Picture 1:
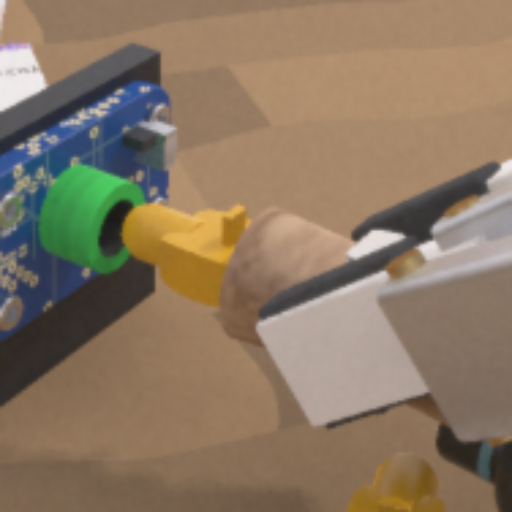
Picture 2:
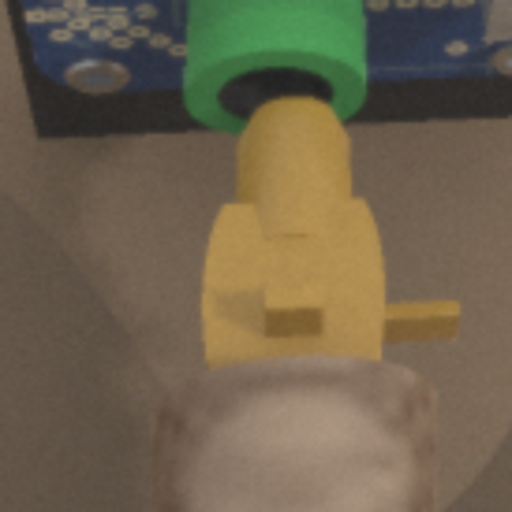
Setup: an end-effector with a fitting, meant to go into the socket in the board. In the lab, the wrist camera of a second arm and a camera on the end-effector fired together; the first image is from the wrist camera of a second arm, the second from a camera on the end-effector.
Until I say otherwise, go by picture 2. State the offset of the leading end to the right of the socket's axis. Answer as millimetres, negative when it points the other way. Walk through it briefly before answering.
Leading end at (293, 117), socket at (276, 95)
Gap along the axis ≈ 2.2 mm
Pushed straight in, it lands at (293, 91)
Its miss has a component of 17.3 px to the right
Scale that way ≈ 12.49 px/mm
Offset = 17.3 / 12.49 = 1.4 mm
Answer: 1.4
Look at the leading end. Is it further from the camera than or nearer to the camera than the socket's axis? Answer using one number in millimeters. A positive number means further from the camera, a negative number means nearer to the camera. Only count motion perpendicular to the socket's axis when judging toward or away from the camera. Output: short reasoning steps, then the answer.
Picture 2: leading end at (293, 117), socket at (276, 95)
Picture 1: leading end at (134, 225), socket at (117, 228)
Let g be the gap along the axis, d the offset away from picture 2's camera, and s the offset to the right in picture 2
s ≈ 1.4 mm
In picture 2 it looks 1.7 mm out along the axis: 0.88 g + 0.47 d = 1.7
In picture 1 it looks -1.2 mm across the axis (down is positive): 0.81 d - 0.59 s = -1.2
Solving: g = 2.2 mm, d = -0.5 mm
Answer: -0.5
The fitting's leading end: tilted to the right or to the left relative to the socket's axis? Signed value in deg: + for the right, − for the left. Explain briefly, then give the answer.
Leading end at (293, 117)
20 mm back along its center line: (294, 377)
If it were straight, that would be at (294, 377)
The difference has a component of 0.0 px to the right
At about 14.18 px/mm, that's 0.0 / 14.18 = 0.0 mm
Its rear end leans asin(0.0 / 20) = 0° that way
Answer: 0
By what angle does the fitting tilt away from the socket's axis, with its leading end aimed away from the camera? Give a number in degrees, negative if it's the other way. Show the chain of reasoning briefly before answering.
Leading end at (293, 117)
20 mm back along its center line: (294, 377)
If it were straight, that would be at (294, 377)
The difference has a component of 0.0 px nearer to the camera
At about 5.21 px/mm, that's 0.0 / 5.21 = 0.0 mm
Its rear end leans asin(0.0 / 20) = 0° that way
Answer: 0
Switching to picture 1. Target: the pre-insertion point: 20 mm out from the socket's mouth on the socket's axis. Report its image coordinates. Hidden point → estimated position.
(226, 270)
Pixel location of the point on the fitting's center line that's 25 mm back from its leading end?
(273, 279)
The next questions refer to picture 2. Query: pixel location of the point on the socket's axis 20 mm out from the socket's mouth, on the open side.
(275, 350)
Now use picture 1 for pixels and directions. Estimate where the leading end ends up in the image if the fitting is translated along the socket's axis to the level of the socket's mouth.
(122, 221)
